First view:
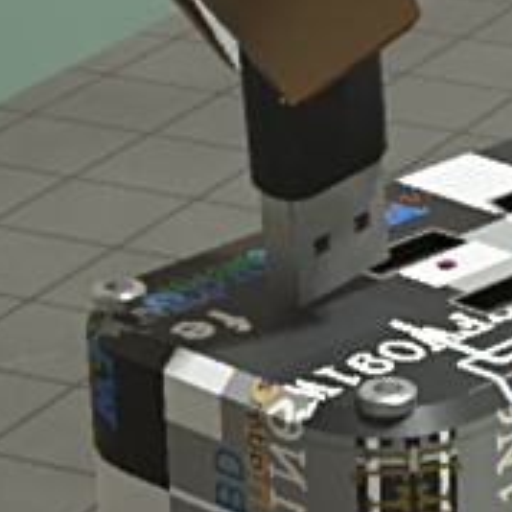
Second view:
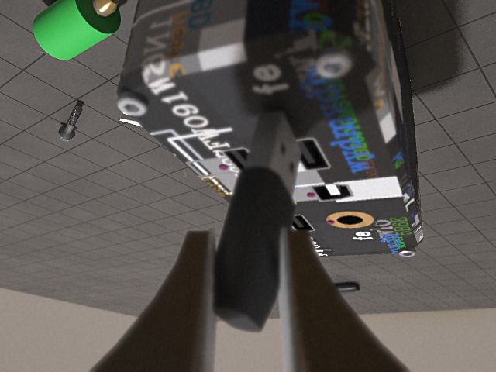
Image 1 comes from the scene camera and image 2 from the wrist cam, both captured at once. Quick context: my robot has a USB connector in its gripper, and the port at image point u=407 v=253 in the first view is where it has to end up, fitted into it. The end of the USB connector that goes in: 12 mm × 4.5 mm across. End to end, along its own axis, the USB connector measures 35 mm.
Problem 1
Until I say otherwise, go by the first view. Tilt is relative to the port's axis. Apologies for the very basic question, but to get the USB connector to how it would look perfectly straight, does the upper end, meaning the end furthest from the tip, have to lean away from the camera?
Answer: Yes
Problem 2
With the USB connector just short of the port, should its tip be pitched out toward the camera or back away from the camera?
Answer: Out toward the camera
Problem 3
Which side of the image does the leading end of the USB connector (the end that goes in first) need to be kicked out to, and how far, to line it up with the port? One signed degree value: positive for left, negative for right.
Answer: 2°
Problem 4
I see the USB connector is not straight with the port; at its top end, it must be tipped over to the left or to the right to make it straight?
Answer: It must be tipped to the right.
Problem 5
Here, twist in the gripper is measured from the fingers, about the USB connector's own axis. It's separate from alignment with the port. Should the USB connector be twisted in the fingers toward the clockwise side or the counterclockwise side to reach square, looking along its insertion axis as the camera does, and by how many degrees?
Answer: the clockwise side, 21 degrees
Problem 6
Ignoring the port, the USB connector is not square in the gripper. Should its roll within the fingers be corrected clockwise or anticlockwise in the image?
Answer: Clockwise
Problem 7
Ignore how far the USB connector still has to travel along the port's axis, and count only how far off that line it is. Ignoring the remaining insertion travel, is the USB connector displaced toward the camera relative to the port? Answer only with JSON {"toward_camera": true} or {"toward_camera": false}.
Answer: {"toward_camera": true}
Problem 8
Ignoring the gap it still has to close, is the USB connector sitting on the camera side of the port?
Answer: Yes
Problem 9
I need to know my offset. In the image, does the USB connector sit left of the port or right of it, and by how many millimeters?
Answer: Left of it, 7.6 mm
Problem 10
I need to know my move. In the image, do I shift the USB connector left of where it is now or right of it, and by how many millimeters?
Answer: Right of it, 7.6 mm
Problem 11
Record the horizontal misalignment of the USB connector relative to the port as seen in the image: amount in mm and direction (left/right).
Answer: 7.6 mm left
